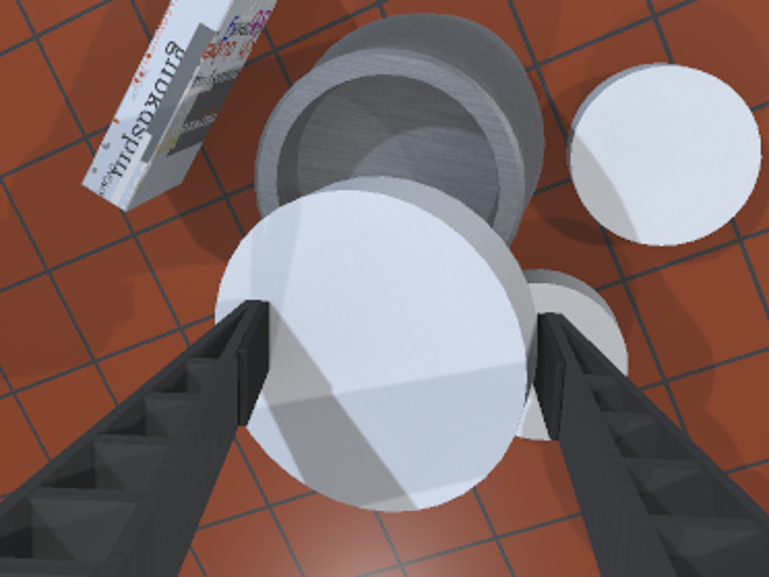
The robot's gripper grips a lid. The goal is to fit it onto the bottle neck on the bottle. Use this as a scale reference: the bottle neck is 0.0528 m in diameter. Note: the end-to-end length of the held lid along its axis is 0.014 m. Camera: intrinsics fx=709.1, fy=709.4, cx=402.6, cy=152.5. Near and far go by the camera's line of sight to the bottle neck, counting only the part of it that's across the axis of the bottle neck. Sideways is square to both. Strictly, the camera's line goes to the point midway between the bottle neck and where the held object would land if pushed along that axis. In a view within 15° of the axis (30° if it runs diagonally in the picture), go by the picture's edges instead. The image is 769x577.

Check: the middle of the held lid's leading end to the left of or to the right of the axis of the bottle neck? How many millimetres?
Right, 11.4 mm
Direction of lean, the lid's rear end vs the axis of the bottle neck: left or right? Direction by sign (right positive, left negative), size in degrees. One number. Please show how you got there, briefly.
Leading end at (386, 325)
10 mm back along its center line: (366, 346)
If it were straight, that would be at (377, 349)
The difference has a component of 11.1 px left
At about 5.76 px/mm, that's 11.1 / 5.76 = 1.9 mm
Its rear end leans asin(1.9 / 10) = 11° that way, so its leading end points right
Answer: -11
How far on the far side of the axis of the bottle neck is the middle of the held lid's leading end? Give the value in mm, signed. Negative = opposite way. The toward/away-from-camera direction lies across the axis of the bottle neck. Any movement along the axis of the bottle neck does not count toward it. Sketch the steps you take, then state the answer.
Leading end at (386, 325), bottle neck at (385, 187)
Gap along the axis ≈ 7.5 mm
Pushed straight on, it lands at (392, 309)
Its miss has a component of 106.2 px to the far side
Scale that way ≈ 4.85 px/mm
Offset = 106.2 / 4.85 = 21.9 mm
Answer: 21.9
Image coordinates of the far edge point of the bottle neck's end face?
(334, 298)
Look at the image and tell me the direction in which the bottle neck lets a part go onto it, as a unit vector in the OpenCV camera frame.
[0.13, -0.19, 0.97]
